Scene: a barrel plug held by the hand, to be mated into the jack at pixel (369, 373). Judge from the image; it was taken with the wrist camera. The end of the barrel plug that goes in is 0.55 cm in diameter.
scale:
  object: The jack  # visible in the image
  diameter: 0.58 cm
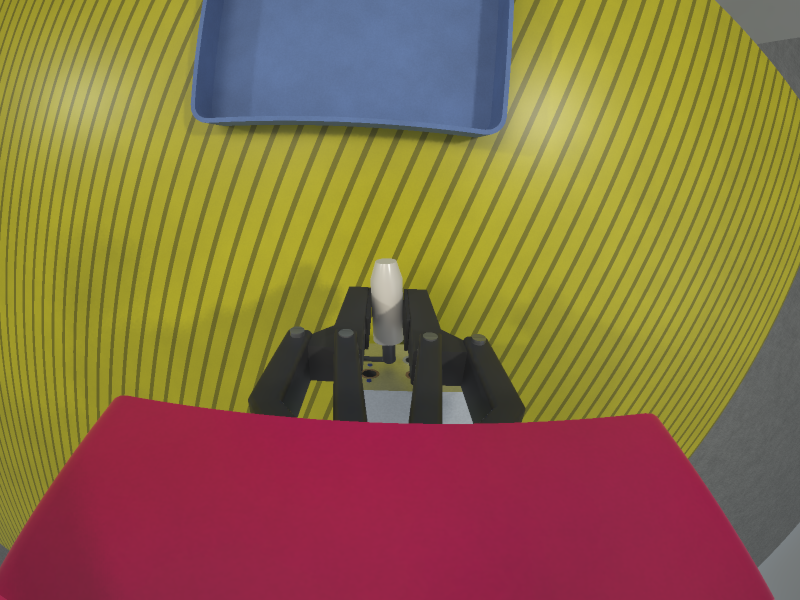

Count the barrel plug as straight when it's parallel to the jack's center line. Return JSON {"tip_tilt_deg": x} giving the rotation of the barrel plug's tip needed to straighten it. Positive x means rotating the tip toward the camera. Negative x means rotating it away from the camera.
{"tip_tilt_deg": 2}
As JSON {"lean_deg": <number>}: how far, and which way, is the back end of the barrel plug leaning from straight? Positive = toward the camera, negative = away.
{"lean_deg": 2}
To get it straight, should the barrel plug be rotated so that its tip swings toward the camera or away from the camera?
Toward the camera
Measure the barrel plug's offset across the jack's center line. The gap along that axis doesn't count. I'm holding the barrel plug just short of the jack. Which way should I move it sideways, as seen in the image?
Left.
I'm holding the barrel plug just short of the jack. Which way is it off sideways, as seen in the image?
Right.
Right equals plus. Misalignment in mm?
8.0 mm
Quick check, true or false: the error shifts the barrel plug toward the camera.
False
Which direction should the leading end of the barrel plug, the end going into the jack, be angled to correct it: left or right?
left
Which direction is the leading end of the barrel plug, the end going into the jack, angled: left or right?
right
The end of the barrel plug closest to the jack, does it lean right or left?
It leans right.
